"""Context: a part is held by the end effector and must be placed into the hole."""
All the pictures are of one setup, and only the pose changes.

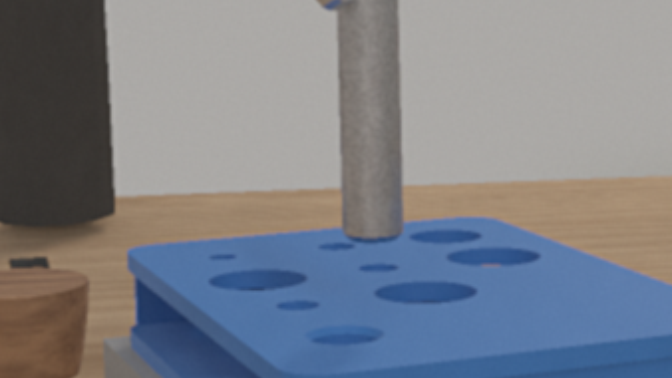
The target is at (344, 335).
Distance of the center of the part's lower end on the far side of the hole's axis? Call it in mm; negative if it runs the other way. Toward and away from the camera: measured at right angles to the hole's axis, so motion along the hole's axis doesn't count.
14.9

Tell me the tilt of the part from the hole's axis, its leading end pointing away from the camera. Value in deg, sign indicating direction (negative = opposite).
0.0

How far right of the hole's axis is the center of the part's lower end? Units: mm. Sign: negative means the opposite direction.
7.8
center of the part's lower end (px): (373, 239)

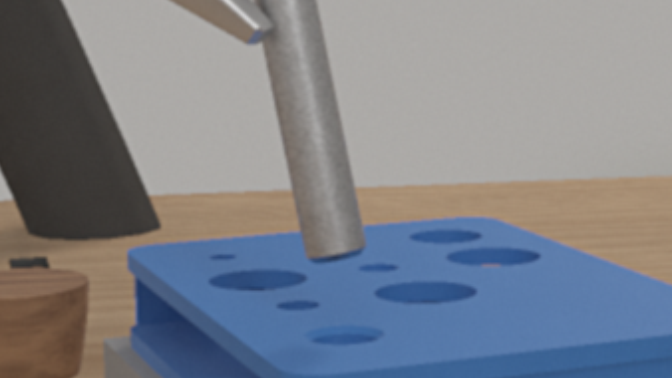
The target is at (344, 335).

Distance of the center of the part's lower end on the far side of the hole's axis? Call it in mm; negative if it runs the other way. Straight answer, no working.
7.3

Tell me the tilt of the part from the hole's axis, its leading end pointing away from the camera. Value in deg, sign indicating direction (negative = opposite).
-6.2

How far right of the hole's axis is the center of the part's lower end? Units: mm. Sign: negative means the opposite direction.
-1.1
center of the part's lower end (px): (337, 258)

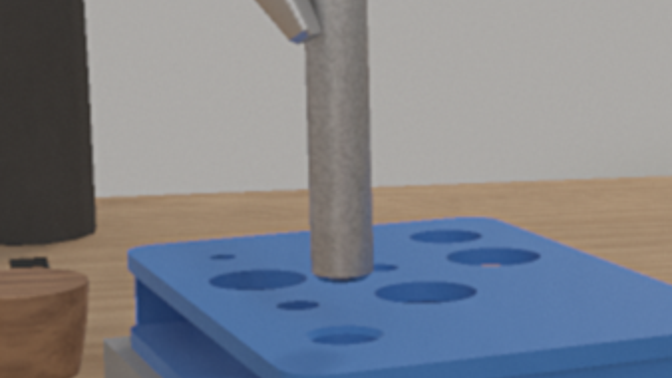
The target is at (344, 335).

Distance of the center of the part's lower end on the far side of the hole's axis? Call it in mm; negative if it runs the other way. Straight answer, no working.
0.0

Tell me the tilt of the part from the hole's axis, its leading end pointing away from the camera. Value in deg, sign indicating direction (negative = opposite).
0.0

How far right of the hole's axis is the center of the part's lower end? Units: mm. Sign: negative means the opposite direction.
0.0
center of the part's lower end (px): (342, 278)

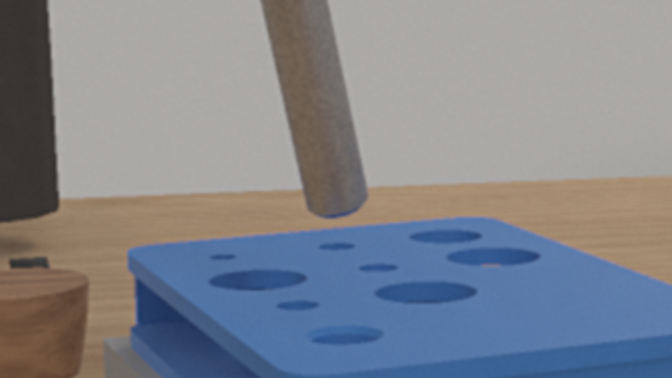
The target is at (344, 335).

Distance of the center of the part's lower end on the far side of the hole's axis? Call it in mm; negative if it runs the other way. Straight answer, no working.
0.1

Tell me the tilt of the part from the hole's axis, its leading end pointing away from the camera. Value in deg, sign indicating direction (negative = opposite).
15.1

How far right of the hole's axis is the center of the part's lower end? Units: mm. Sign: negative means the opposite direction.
-0.4
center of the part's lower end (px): (339, 207)

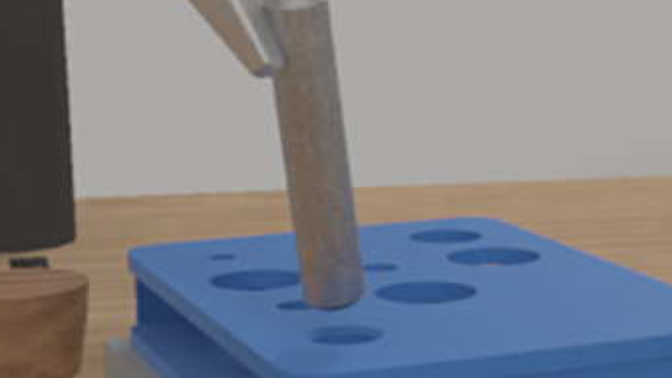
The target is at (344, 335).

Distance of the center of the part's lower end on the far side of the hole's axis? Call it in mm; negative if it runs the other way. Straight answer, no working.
-2.9

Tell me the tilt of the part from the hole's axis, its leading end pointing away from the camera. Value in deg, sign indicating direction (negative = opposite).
11.1

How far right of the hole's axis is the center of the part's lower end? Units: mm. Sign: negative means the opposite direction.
-2.0
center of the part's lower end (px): (335, 300)

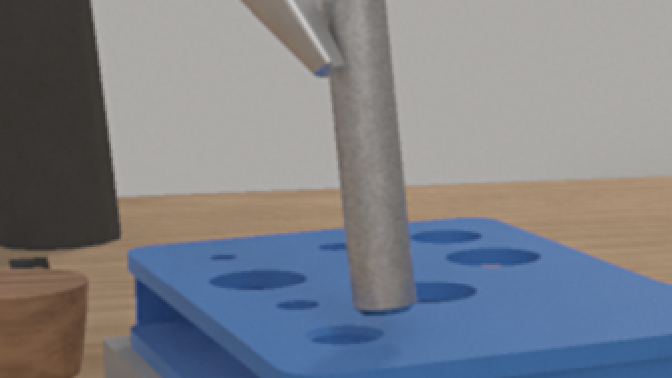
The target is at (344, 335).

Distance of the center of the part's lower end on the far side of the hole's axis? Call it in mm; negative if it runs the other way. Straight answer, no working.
-5.8

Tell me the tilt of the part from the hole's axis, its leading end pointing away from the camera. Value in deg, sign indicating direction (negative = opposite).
-3.1

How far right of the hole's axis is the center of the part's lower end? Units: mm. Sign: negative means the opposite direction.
10.1
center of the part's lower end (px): (385, 311)

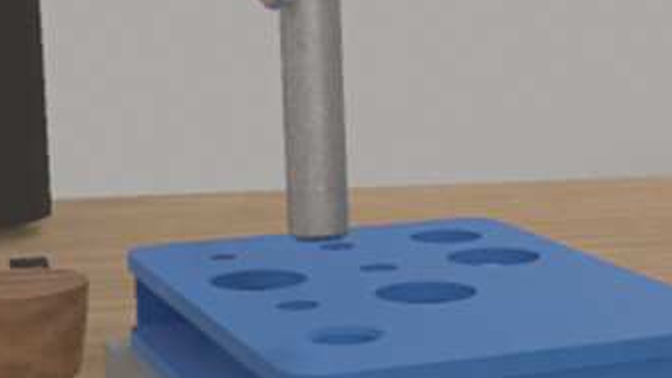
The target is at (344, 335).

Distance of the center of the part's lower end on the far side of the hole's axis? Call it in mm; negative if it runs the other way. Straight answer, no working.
12.4

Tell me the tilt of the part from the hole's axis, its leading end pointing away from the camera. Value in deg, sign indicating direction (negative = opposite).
-4.9

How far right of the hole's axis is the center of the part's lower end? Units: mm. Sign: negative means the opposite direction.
-5.6
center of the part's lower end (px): (319, 239)

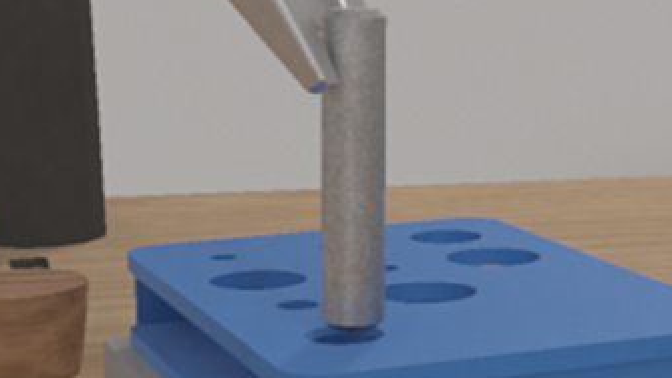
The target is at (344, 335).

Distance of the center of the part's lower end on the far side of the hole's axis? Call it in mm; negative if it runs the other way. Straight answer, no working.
-1.6

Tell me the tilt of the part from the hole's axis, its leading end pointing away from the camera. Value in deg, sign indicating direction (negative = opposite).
0.5

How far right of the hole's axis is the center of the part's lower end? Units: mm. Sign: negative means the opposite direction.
2.1
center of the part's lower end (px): (352, 326)
